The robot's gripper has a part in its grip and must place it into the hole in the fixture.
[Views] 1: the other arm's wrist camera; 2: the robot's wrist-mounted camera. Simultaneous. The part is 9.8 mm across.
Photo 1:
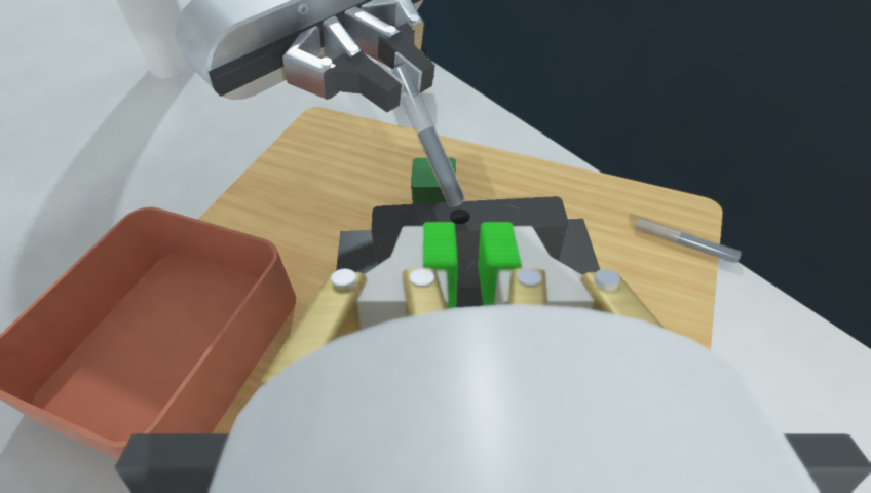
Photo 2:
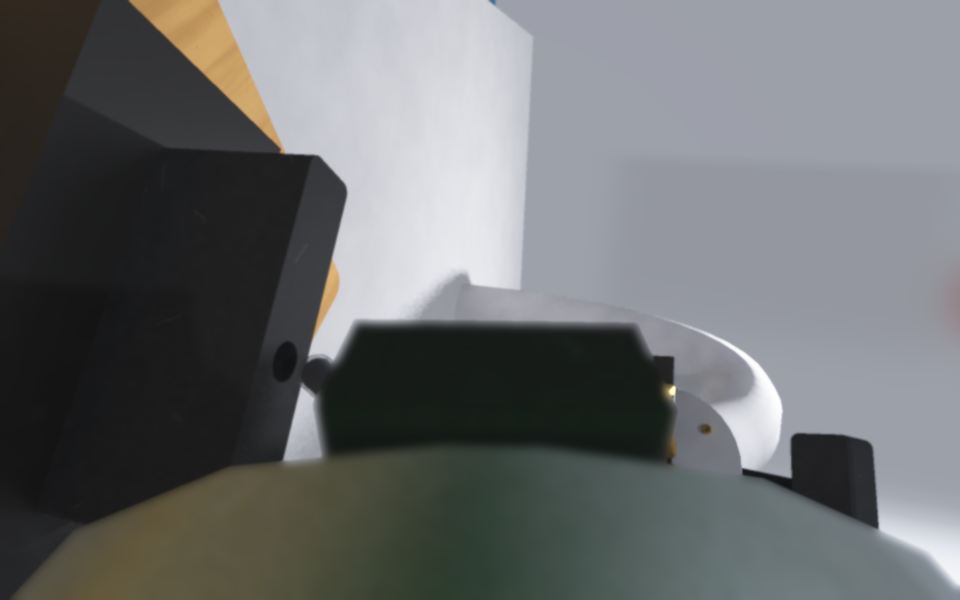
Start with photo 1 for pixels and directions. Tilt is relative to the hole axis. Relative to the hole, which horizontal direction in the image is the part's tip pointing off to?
Right

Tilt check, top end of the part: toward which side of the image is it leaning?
Left

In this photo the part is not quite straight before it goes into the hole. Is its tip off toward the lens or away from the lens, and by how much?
Toward the lens, 23°

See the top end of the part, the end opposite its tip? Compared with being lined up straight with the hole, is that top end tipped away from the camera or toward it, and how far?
Away from the camera, 23 degrees.

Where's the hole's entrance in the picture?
(459, 216)

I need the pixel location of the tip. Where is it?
(457, 202)

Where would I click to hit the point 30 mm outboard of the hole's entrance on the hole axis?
(460, 173)

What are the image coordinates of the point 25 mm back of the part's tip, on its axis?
(438, 159)

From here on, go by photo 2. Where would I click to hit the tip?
(313, 370)

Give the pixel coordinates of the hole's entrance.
(285, 361)

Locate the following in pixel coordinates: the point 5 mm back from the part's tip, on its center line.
(323, 378)

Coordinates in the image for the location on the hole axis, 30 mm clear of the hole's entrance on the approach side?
(391, 377)

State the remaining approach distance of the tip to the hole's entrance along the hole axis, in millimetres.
9.2 mm

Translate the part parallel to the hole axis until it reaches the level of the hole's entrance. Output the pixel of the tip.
(281, 365)

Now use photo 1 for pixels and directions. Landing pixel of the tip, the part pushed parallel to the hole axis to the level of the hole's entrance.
(457, 215)

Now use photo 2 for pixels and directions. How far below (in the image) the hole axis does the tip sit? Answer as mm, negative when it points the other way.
+1.0

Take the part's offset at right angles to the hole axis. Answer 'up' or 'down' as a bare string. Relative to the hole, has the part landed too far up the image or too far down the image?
down
